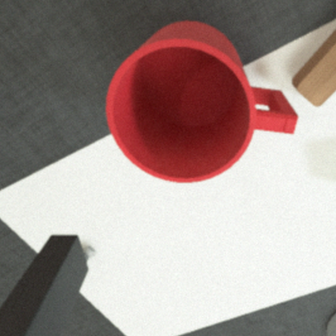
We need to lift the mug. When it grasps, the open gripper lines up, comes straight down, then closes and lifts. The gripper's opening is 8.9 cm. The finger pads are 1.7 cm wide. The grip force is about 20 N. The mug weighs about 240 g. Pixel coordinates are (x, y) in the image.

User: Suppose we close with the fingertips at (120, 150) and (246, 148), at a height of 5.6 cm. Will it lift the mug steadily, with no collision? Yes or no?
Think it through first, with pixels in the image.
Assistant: Way in: clear.
The fingers overlap it by 3.6 cm from their tips.
They meet a corner or a slope.
That's too steep for friction to hold.
Answer: No
